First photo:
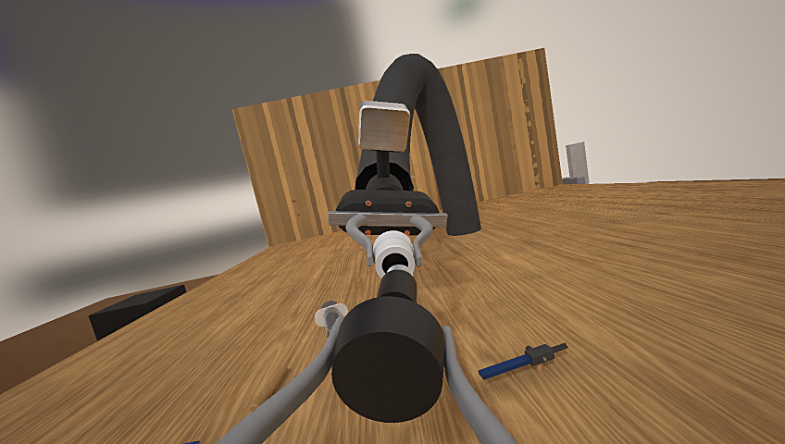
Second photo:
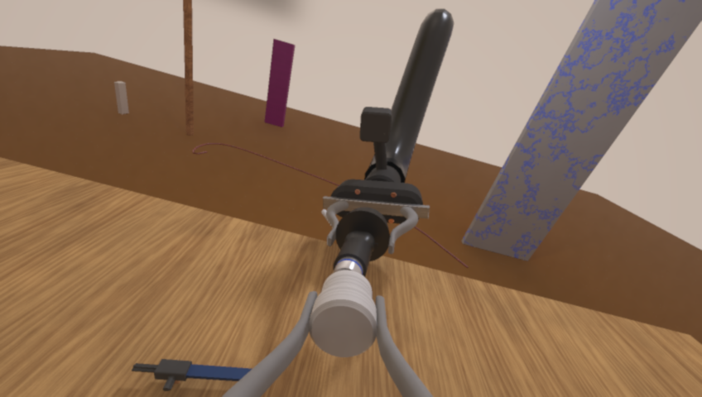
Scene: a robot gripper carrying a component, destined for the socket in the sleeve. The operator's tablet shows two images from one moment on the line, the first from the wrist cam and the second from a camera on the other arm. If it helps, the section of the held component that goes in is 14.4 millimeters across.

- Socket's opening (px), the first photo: [395, 265]
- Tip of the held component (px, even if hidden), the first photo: [399, 276]
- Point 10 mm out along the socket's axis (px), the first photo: [396, 273]
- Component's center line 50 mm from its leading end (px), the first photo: [391, 339]
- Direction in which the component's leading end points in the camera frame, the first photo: [0.08, -0.27, 0.96]
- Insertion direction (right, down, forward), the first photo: [-0.06, -0.30, 0.95]
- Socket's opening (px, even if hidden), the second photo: [347, 292]
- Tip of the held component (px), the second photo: [345, 280]
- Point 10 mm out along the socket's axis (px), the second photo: [348, 280]
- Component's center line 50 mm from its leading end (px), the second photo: [361, 238]
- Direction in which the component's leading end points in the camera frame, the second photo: [-0.20, 0.27, -0.94]
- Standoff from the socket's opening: 11 mm
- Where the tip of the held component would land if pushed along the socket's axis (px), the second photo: [343, 294]
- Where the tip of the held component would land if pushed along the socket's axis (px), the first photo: [398, 267]
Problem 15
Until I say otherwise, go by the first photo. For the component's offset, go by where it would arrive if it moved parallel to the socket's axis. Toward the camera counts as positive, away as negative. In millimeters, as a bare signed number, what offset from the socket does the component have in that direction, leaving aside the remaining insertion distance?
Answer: -1
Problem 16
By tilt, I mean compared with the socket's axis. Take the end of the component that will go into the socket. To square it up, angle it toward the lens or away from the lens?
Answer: Toward the lens
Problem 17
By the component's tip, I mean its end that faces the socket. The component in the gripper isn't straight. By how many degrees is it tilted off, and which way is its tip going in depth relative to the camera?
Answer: 3°, tip away from the camera
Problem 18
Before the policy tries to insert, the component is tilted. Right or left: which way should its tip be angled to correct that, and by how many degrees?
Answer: Left, 8 degrees
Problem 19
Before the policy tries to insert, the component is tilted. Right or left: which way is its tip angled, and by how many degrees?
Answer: Right, 8 degrees
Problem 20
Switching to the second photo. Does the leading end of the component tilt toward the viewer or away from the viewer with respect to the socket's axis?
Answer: Away
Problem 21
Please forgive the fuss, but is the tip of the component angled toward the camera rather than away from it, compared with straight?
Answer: No
